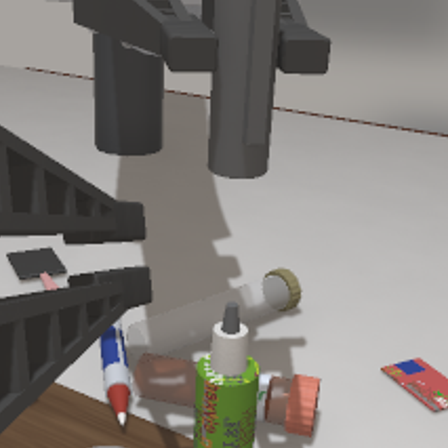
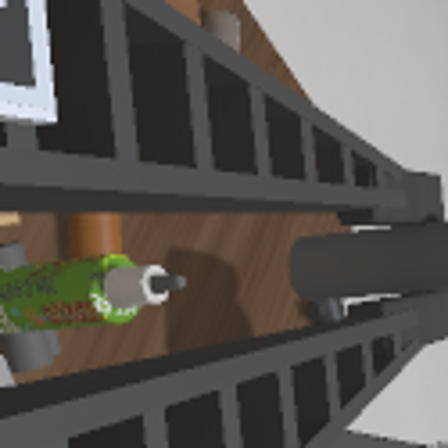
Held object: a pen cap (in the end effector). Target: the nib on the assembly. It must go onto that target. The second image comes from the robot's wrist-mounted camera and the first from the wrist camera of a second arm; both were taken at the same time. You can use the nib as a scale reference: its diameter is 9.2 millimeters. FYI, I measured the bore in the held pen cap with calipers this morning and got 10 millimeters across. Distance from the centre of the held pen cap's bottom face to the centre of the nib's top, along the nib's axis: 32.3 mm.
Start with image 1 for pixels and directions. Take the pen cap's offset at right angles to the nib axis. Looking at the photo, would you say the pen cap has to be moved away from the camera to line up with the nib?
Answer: No
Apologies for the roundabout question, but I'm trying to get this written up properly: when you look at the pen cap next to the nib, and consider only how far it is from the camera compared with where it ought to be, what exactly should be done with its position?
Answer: Move it closer to the camera
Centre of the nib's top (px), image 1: [232, 304]
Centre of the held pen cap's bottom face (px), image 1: [237, 169]
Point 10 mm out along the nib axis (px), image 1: [234, 265]
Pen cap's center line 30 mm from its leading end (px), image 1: [246, 27]
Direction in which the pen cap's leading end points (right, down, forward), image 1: [-0.05, 0.90, 0.43]
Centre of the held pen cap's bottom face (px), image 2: [305, 269]
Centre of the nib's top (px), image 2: [181, 281]
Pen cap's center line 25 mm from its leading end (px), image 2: [419, 257]
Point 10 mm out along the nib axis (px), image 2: [220, 277]
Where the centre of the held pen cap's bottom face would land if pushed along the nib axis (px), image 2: [174, 283]
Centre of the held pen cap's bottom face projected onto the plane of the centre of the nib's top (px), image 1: [229, 300]
